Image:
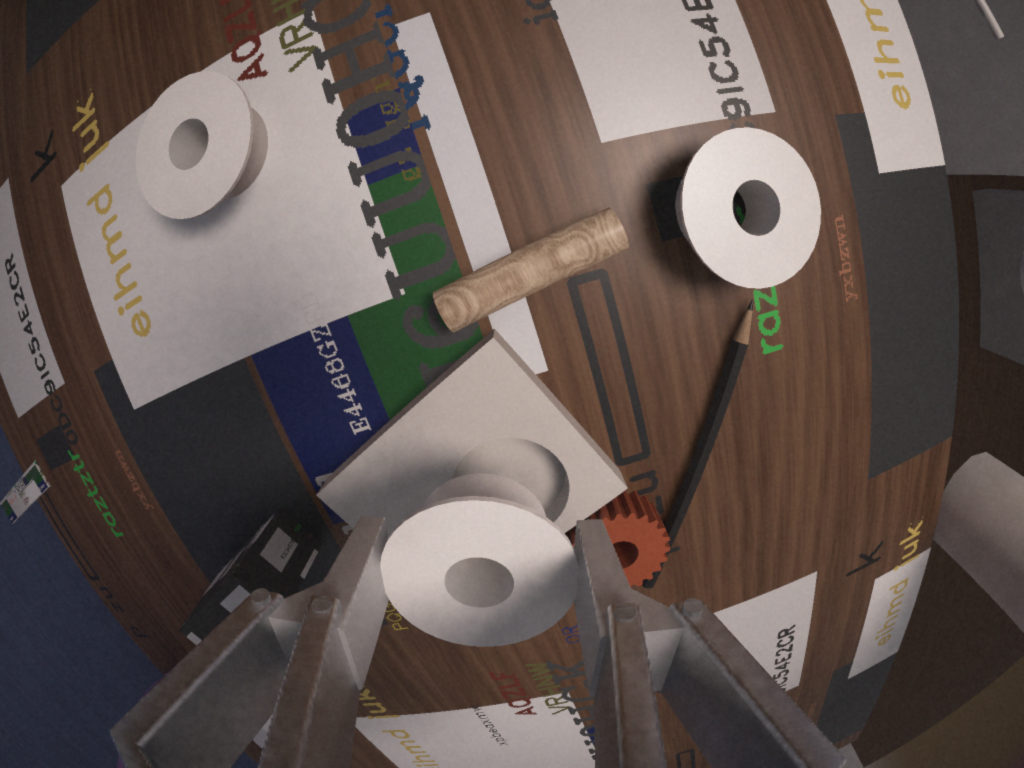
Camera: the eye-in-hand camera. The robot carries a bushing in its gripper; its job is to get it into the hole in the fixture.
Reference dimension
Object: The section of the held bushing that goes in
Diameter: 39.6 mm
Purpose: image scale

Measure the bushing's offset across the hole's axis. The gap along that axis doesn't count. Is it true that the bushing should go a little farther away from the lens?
Yes
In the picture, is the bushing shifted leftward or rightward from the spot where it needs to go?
It's shifted leftward.
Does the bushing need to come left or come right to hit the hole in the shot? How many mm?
Right, 9 mm
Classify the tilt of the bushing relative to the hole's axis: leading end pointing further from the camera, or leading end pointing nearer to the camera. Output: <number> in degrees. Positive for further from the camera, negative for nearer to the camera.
0
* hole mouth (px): (510, 491)
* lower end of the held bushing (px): (483, 528)
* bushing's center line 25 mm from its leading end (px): (479, 582)
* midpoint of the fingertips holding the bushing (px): (480, 553)
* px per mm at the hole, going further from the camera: 2.3
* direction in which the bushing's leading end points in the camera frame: [-0.01, -0.34, 0.94]
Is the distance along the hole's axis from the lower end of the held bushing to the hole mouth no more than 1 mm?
no
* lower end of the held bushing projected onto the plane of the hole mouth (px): (487, 476)
